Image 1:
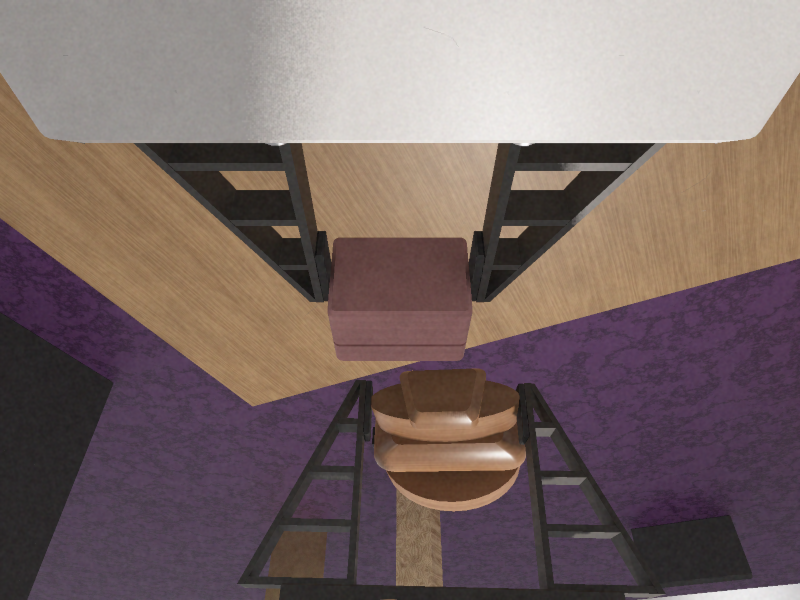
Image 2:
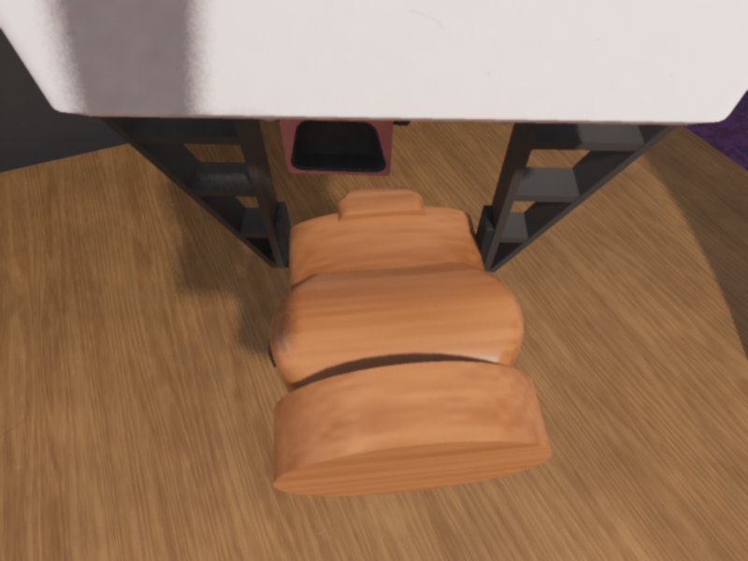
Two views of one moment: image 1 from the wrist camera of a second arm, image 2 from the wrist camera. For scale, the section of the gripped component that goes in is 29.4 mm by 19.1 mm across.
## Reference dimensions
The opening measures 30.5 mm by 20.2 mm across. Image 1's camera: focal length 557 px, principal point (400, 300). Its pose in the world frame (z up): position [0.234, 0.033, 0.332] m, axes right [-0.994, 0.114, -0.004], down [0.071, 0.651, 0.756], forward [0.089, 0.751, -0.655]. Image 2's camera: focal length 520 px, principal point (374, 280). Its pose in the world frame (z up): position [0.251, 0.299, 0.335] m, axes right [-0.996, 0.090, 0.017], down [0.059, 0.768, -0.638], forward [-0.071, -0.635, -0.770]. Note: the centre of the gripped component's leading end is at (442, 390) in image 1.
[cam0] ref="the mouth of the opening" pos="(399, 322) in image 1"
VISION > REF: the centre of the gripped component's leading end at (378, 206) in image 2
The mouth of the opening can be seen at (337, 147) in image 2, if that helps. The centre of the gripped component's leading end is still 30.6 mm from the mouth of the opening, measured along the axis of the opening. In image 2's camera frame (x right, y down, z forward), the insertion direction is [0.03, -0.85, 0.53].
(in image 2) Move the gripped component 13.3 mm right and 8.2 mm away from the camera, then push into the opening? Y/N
No. That move goes the wrong way. Tilt the gripped component's rear end 7° left, pivoting on its leading end. Shift the gripped component 13.3 mm left and 8.2 mm away from the camera. Then slide it straight in.
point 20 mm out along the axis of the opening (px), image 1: (399, 354)
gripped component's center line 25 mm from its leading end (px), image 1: (446, 418)
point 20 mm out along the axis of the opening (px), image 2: (333, 193)
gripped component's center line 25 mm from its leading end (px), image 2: (388, 280)
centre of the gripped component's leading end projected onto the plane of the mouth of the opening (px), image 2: (380, 131)
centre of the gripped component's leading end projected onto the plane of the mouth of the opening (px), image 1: (448, 344)
